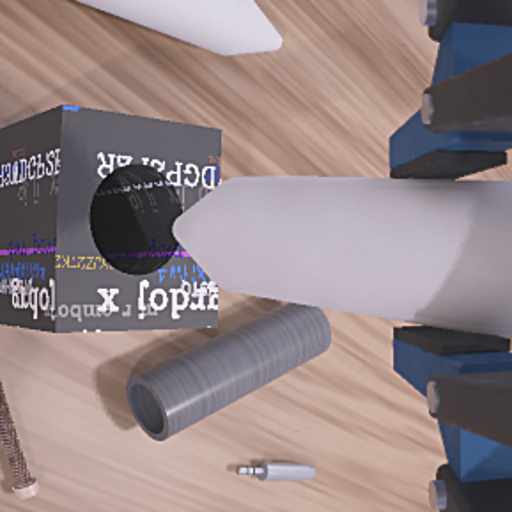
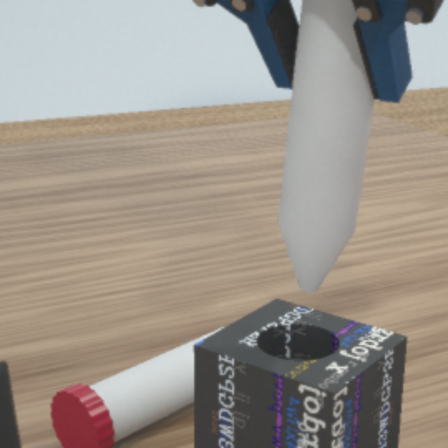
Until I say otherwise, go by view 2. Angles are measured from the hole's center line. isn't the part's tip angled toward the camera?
no
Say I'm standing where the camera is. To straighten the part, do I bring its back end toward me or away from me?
Away
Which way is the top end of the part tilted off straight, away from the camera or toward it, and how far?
Toward the camera, 2 degrees
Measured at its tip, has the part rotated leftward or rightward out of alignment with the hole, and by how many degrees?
Leftward, 5°
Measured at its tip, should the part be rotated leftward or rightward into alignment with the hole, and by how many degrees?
Rightward, 5°
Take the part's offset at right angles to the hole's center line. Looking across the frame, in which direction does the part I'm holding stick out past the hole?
To the right.
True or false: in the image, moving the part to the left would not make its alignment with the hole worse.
True
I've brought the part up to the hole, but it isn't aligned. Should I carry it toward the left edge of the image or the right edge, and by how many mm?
The left edge, 3.1 mm
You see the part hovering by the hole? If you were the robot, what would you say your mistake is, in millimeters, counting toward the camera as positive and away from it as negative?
+1.6 mm
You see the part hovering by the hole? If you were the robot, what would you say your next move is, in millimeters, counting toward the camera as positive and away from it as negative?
-1.6 mm
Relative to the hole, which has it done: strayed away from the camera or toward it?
toward
